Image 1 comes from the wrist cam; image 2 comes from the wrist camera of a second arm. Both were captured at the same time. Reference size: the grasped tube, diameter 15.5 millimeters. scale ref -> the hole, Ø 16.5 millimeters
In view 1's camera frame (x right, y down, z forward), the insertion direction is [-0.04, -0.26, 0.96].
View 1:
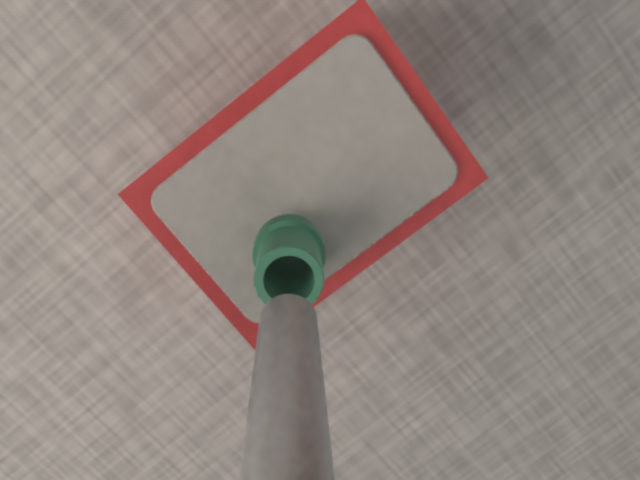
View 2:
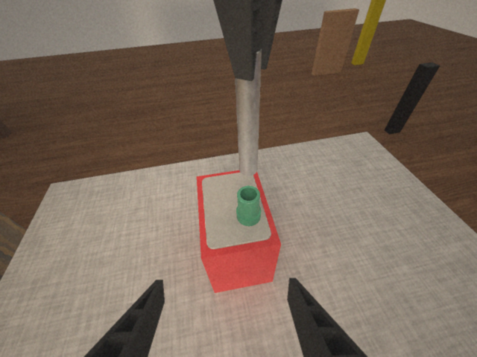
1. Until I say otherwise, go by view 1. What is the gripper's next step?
It's lined up and straight, so guide it straight in.
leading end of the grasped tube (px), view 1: (288, 321)
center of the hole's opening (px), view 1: (288, 280)
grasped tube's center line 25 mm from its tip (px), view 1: (287, 363)
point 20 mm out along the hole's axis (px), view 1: (288, 302)
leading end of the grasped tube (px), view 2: (248, 169)
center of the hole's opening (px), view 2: (248, 194)
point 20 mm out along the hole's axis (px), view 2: (248, 180)
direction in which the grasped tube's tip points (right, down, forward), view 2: [0.04, 0.68, 0.73]
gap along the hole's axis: 33.8 mm
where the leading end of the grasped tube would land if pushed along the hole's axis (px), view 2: (248, 194)
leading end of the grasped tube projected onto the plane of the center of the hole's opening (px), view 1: (288, 280)
